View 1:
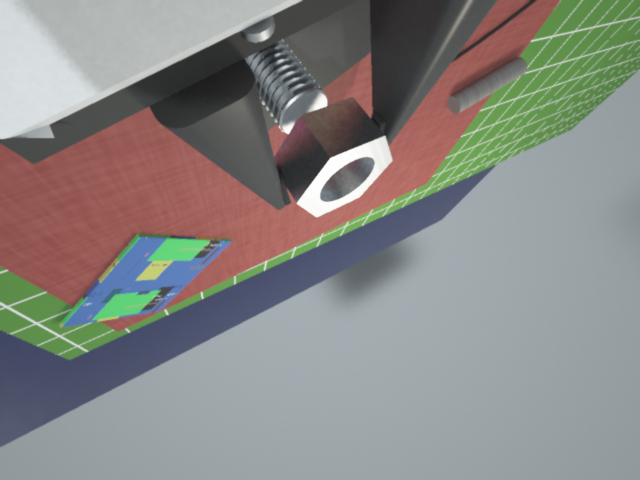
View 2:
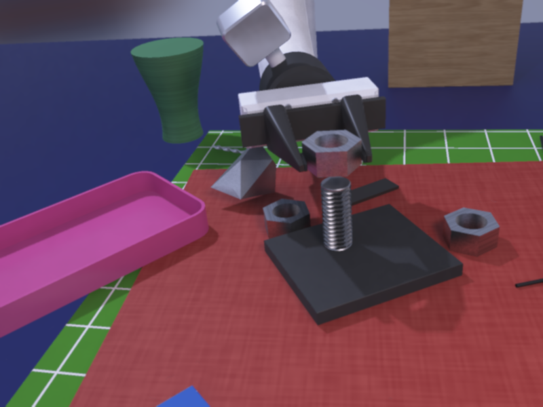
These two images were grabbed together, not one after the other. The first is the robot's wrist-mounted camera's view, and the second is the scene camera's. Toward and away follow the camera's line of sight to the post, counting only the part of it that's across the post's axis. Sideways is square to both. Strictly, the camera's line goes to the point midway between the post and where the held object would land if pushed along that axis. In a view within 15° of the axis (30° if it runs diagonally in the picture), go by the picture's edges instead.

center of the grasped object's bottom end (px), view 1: (319, 142)
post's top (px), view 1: (304, 114)
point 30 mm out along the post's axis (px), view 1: (352, 178)
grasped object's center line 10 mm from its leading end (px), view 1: (335, 164)
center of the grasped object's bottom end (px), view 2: (332, 165)
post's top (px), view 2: (335, 182)
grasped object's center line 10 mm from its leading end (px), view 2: (331, 151)
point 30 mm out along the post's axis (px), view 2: (334, 140)
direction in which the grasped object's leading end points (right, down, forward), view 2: [0.09, 0.86, 0.50]
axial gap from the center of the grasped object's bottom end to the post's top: 13 mm
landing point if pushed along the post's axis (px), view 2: (333, 183)
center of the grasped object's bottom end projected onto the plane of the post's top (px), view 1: (300, 116)

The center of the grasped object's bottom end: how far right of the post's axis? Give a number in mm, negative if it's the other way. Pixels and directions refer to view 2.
-2

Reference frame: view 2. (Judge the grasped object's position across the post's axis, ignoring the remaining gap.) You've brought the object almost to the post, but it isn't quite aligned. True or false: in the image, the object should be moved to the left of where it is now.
False

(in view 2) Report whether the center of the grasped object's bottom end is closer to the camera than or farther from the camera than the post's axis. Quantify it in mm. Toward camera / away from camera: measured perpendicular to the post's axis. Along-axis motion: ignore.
0 mm

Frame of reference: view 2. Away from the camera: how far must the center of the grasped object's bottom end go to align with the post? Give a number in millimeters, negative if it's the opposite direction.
0

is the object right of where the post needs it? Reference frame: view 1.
no
